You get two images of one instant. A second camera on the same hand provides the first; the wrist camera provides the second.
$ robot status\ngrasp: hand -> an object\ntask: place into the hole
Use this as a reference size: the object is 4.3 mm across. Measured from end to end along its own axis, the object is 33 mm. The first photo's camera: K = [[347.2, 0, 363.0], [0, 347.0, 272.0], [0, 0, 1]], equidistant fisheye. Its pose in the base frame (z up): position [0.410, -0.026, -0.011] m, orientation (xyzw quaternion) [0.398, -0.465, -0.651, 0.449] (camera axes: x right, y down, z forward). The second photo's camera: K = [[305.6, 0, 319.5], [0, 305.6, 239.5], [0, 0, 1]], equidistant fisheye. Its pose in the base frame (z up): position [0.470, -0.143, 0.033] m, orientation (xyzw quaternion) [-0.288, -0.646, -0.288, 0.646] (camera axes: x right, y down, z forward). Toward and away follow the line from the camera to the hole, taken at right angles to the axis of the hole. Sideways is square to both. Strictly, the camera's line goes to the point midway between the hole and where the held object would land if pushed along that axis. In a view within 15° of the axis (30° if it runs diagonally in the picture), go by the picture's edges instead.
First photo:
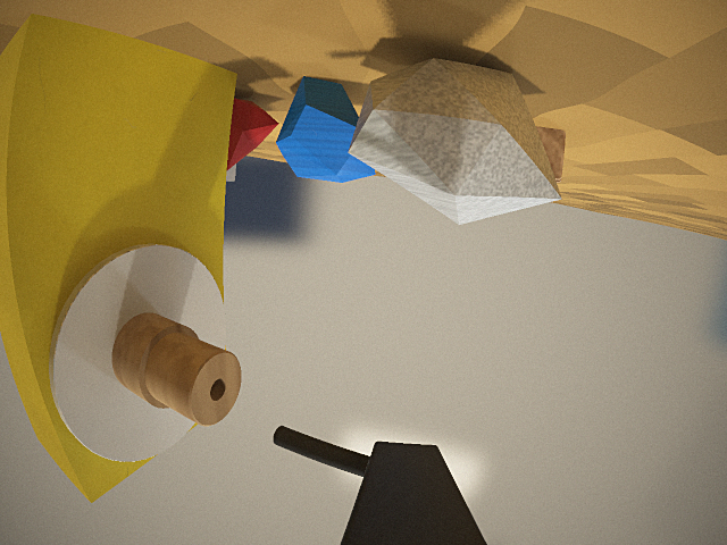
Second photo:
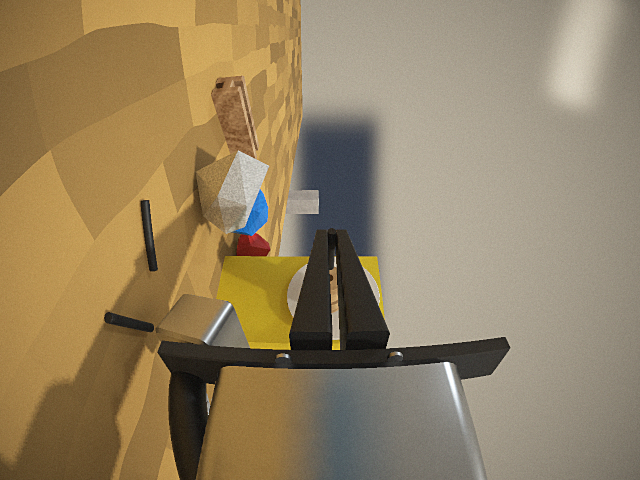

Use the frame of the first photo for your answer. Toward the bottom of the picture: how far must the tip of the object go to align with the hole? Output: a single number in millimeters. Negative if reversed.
-3.9

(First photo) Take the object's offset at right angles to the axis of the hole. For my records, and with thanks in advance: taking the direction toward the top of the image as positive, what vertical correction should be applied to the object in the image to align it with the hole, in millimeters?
+3.9 mm

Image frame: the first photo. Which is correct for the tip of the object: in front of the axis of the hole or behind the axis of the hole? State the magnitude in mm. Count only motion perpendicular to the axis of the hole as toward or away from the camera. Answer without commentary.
In front, 3.5 mm

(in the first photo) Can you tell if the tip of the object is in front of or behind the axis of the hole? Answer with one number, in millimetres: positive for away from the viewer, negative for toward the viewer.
-3.5

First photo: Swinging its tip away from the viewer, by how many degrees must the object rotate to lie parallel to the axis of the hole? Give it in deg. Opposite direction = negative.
0
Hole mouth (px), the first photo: x=218, y=389
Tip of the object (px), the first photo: x=277, y=434
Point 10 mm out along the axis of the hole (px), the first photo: x=251, y=404
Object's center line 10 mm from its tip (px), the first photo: x=322, y=451
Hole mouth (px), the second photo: x=328, y=277
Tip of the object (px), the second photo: x=330, y=267
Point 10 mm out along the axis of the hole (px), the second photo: x=329, y=269
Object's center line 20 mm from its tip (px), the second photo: x=331, y=246
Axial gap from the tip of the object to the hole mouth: 20.4 mm
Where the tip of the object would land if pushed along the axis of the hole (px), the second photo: x=329, y=284
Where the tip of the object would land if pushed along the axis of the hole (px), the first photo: x=203, y=400

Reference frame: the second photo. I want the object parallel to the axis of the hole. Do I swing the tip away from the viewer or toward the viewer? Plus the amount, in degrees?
0°
